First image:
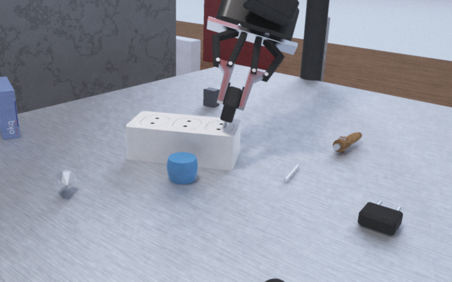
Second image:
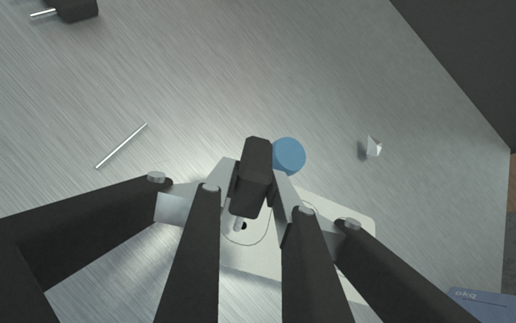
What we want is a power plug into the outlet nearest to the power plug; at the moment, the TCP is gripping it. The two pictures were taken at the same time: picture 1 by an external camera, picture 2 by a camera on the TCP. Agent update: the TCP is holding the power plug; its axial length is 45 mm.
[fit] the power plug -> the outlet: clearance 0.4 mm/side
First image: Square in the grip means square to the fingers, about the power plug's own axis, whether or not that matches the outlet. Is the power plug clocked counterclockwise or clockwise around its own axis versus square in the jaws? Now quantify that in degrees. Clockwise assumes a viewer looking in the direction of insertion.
0 degrees

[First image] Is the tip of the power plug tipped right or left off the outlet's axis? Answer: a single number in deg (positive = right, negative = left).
-9

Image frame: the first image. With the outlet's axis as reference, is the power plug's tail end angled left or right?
Right

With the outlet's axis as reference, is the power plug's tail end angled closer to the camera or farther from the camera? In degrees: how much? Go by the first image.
32 degrees closer

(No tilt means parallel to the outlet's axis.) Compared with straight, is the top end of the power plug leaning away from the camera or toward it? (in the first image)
Toward

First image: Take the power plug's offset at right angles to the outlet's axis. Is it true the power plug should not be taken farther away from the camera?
Yes

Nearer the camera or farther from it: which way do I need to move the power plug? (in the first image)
Nearer the camera.

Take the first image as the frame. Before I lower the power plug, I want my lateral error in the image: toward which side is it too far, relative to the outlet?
The right.

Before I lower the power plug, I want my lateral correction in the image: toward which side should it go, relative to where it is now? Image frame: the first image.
The left.
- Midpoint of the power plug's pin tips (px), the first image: (226,120)
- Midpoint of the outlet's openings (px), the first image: (220,126)
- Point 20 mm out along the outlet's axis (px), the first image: (220,110)
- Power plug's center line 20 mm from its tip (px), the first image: (229,110)
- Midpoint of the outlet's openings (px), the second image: (247,210)
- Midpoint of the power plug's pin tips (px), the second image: (238,215)
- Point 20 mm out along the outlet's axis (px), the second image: (260,205)
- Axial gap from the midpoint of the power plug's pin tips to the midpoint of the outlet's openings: 5.8 mm
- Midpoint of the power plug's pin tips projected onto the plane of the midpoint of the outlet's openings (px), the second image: (235,216)
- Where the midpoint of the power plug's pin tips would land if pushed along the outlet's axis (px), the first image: (225,125)
